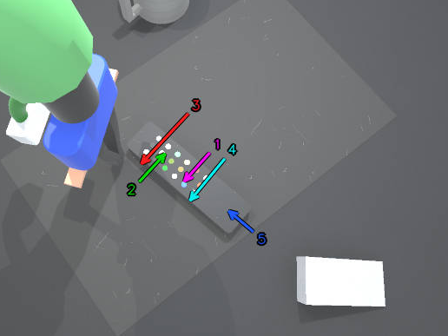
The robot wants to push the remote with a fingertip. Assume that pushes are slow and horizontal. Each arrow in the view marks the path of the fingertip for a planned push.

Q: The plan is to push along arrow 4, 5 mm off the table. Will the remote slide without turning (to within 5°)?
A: No.
